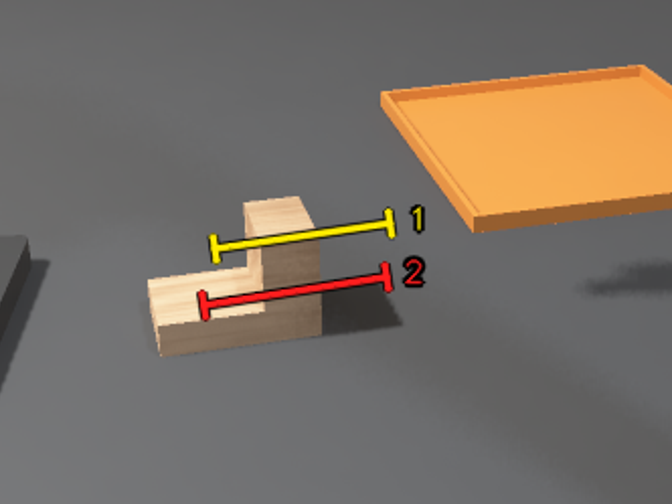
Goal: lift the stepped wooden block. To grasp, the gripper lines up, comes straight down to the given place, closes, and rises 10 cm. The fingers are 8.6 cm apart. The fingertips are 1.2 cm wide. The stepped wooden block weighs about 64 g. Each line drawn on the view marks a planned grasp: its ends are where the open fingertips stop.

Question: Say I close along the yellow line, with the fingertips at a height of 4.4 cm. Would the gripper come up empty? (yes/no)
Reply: no
